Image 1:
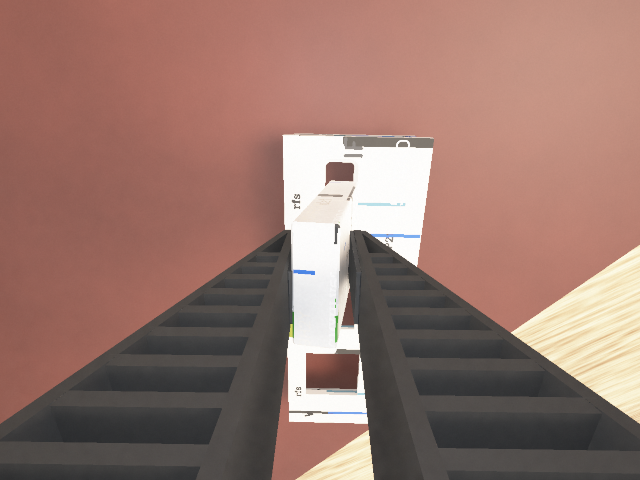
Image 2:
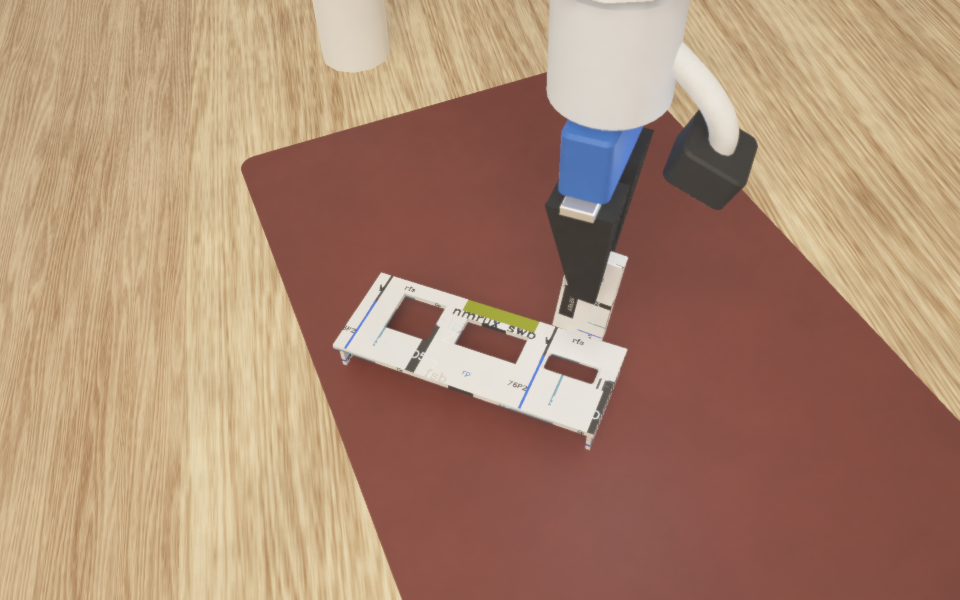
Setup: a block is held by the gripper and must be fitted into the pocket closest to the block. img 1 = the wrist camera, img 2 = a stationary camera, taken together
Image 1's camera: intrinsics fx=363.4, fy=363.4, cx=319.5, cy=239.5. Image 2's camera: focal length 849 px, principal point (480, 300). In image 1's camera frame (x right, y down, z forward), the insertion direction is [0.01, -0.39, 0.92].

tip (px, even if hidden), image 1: (342, 221)
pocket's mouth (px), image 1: (338, 197)
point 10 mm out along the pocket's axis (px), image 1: (339, 203)
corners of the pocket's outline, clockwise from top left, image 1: (325, 162), (354, 163), (351, 230), (324, 229)
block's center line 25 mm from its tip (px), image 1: (335, 239)
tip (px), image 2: (578, 328)
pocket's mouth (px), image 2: (571, 366)
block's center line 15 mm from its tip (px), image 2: (583, 312)
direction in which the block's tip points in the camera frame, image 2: [-0.11, 0.72, 0.69]
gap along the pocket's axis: 44.4 mm
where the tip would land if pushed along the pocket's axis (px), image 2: (575, 368)
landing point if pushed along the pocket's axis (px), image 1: (339, 192)

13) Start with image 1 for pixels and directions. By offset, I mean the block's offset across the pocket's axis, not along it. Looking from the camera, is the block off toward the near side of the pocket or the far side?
Near side

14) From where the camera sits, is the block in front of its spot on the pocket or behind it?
in front

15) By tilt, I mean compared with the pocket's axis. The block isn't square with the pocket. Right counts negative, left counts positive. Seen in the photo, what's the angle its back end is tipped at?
8°

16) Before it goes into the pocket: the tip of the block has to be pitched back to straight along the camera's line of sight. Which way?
Toward the lens

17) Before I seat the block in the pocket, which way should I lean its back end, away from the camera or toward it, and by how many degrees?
Away from the camera, by 6 degrees.

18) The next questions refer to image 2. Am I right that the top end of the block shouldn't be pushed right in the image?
Yes

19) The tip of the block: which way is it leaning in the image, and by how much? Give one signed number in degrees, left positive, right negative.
7°
